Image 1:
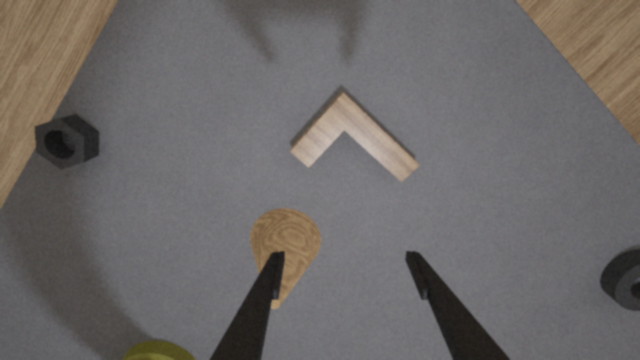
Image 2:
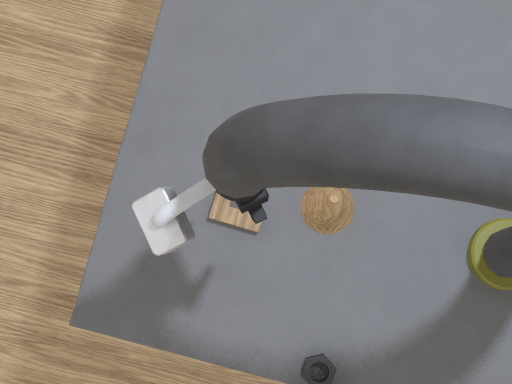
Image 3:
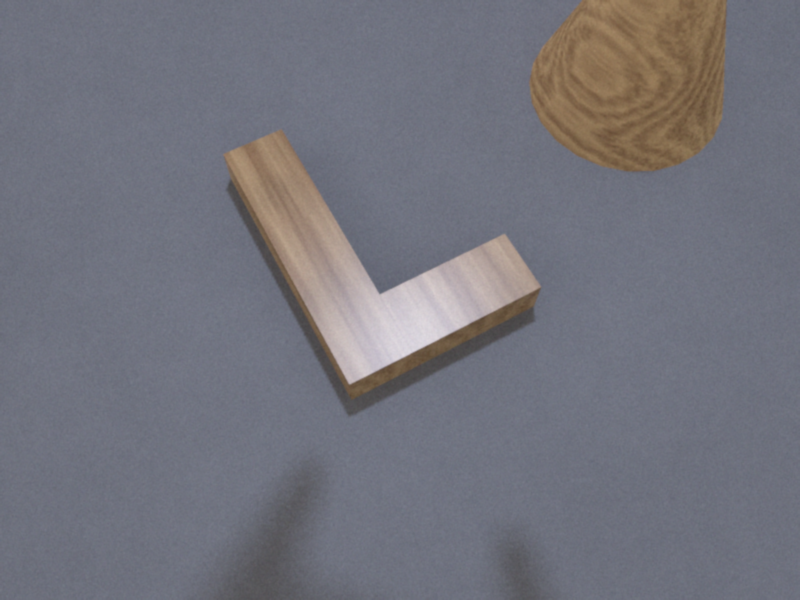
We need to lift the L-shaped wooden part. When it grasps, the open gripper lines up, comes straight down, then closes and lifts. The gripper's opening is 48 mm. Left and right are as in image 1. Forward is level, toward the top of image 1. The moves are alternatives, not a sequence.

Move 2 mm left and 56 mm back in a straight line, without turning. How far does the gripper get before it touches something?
All the way

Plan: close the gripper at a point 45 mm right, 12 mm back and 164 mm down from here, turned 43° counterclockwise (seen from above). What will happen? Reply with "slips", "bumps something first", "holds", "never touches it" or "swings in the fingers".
holds

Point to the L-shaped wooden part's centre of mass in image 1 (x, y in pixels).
(354, 138)

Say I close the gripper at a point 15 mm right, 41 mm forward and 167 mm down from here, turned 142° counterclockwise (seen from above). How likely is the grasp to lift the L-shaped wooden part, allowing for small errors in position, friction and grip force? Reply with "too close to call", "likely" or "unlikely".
unlikely

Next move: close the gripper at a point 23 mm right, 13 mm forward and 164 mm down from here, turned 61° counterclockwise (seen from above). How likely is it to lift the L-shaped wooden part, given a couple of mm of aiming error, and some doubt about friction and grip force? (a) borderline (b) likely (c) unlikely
b

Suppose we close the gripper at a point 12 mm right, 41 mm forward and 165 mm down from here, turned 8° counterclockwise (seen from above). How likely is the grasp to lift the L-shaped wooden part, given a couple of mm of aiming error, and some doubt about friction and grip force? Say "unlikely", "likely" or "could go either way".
unlikely

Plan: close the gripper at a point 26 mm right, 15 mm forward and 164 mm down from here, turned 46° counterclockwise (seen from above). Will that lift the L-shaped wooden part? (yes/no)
yes

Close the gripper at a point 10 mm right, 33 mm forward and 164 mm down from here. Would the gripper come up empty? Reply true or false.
true

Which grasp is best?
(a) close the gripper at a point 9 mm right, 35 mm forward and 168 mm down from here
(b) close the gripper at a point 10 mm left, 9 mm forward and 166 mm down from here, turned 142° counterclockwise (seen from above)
(b)

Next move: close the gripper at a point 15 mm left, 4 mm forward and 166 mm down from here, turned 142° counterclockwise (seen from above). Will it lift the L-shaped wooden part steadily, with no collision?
Yes.
